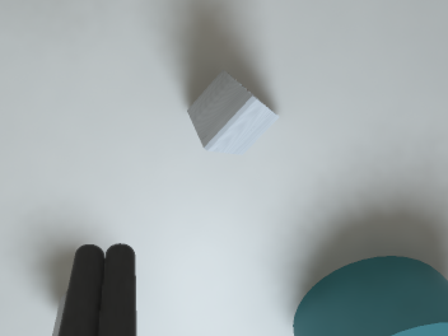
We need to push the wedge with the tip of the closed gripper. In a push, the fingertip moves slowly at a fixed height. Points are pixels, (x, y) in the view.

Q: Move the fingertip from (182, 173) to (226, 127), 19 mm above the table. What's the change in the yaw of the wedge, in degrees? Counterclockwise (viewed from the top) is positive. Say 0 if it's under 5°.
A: 0
